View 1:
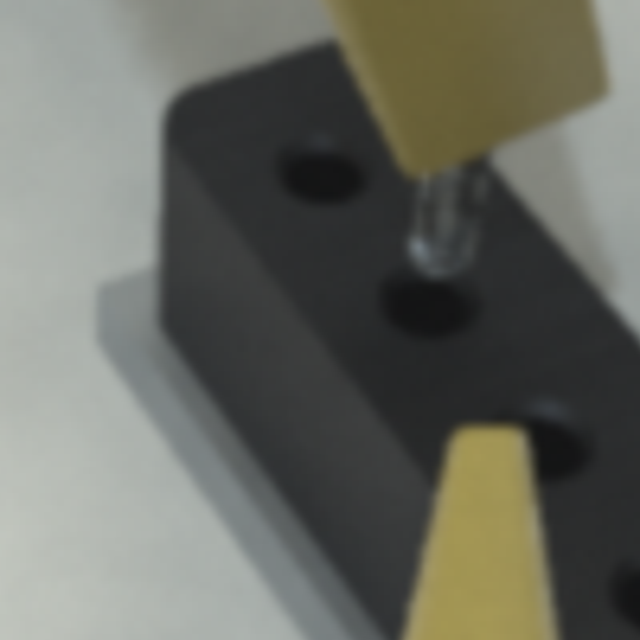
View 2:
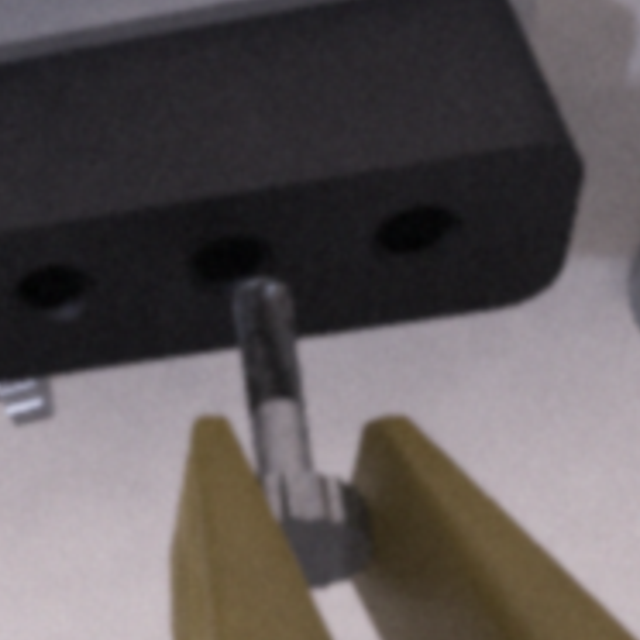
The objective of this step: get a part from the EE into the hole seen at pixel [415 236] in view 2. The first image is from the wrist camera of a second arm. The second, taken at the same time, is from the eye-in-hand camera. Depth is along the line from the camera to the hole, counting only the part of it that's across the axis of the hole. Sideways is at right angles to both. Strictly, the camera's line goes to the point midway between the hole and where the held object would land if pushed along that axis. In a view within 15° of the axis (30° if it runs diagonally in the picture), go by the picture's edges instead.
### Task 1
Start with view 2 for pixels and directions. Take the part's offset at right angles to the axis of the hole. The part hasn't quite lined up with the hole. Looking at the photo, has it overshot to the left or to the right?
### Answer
It has overshot to the left.
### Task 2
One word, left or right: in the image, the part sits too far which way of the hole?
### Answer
left
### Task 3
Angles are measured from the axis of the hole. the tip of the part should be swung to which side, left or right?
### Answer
left
